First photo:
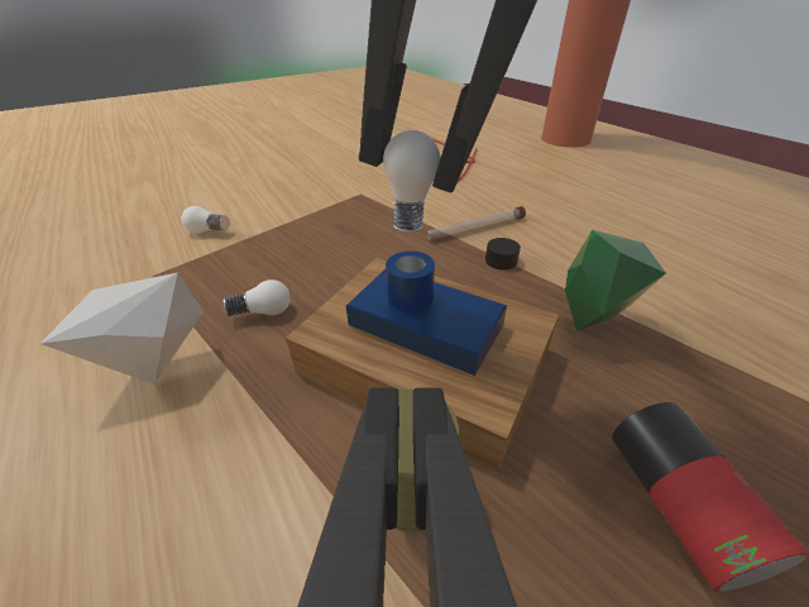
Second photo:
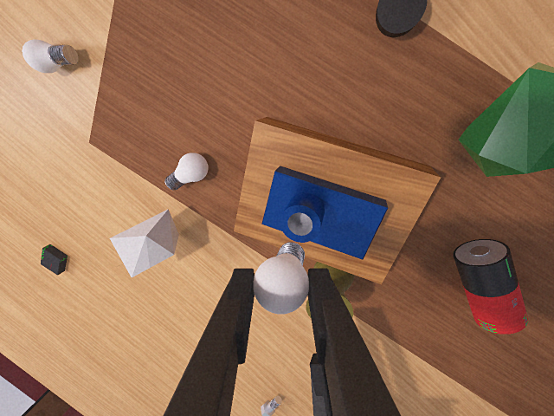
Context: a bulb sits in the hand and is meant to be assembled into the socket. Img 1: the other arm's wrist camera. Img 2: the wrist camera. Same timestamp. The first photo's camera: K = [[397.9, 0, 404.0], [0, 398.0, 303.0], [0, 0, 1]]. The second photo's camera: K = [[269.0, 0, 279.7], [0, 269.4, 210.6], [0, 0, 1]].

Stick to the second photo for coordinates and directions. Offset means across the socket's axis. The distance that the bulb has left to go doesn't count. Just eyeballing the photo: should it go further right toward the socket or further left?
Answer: It should go further left.
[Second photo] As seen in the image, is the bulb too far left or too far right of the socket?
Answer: Too far right
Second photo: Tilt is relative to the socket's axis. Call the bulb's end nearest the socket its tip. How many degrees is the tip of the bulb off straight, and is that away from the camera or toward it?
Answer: 6.7°, away from the camera
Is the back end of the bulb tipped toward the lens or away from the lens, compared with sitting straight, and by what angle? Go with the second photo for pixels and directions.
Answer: Toward the lens, 6.7°
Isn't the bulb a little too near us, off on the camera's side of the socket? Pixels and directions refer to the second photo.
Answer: No
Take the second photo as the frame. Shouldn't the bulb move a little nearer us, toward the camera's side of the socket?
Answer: Yes
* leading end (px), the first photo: (407, 226)
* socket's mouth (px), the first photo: (410, 264)
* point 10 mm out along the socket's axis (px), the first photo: (410, 247)
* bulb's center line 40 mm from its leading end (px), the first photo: (413, 133)
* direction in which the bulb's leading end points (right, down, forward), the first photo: [-0.06, 0.82, 0.56]
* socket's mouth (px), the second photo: (300, 224)
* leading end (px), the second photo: (292, 253)
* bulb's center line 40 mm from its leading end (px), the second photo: (275, 299)
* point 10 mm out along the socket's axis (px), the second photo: (296, 232)
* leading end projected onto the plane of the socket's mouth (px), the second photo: (300, 232)
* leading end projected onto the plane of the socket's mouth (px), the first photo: (408, 269)
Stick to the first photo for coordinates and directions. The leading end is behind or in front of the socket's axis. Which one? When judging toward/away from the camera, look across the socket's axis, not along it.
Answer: in front
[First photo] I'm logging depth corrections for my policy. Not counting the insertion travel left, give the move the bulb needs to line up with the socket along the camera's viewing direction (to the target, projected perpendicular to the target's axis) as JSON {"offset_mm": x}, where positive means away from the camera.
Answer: {"offset_mm": 5}
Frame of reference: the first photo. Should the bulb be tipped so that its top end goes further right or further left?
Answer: left
